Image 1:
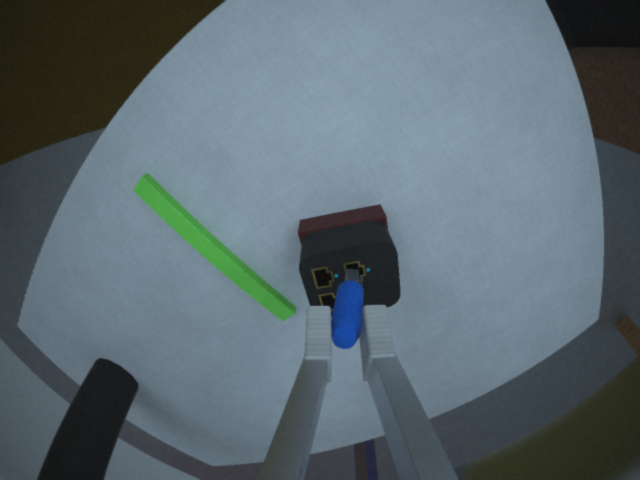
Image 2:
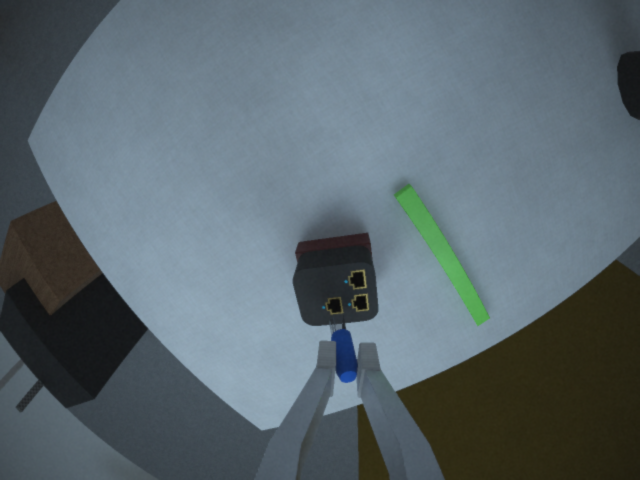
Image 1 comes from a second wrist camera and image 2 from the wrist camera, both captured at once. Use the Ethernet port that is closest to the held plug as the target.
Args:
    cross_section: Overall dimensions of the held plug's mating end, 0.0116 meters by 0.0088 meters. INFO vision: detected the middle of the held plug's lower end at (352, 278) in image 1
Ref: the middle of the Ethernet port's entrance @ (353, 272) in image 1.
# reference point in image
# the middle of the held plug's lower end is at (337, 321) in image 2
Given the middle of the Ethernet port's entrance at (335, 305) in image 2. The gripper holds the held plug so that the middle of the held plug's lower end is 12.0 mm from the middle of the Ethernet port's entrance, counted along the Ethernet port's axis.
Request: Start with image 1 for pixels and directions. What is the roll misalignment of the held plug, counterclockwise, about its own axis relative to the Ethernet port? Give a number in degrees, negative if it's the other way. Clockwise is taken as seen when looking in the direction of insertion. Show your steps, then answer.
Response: Across its tip, its midline runs from (343, 278) to (360, 279)
Matched to the Ethernet port, that would run from (344, 279) to (360, 277)
So it's rolled about 12° clockwise
Answer: -12
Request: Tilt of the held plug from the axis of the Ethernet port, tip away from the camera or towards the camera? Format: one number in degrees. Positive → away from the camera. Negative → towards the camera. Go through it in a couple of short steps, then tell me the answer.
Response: If it were straight, the held plug would be seen about 36° from end-on
It's seen about 30° from end-on
Its back end leans 36 - 30 = 6° towards the camera, so its tip points away from the camera
Answer: 6
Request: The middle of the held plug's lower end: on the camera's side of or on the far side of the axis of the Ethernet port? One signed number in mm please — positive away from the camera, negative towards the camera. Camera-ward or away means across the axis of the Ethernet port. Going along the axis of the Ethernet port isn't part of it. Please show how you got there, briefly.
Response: Image 1: tip at (352, 278), Ethernet port at (353, 272)
Image 2: tip at (337, 321), Ethernet port at (335, 305)
Let g be the gap along the axis, d the offset away from image 1's camera, and s the offset to the right in image 1
s ≈ -1.1 mm
In image 1 it looks 3.2 mm out along the axis: 0.58 g + 0.82 d = 3.2
In image 2 it looks 10.5 mm out along the axis: 0.58 g - 0.81 d + 0.12 s = 10.5
Solving: g = 12.0 mm, d = -4.6 mm
Answer: -4.6
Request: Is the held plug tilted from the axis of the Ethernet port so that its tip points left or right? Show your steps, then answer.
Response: Tip at (352, 278)
30 mm back along its center line: (347, 312)
If it were straight, that would be at (357, 318)
The difference has a component of 9.2 px left
At about 2.27 px/mm, that's 9.2 / 2.27 = 4.1 mm
Its back end leans asin(4.1 / 30) = 8° that way, so its tip points right
Answer: right
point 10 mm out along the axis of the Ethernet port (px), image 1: (355, 282)
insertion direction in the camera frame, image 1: [0.01, -0.47, 0.88]
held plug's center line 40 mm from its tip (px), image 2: (346, 367)
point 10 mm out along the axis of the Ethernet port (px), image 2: (335, 314)
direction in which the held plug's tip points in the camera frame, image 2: [-0.09, -0.47, 0.88]
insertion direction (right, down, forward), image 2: [0.07, -0.38, 0.92]
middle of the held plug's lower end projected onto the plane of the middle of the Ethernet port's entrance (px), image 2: (337, 310)
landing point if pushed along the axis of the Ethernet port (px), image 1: (350, 266)
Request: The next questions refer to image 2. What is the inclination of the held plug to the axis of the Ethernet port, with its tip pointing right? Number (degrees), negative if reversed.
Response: -9
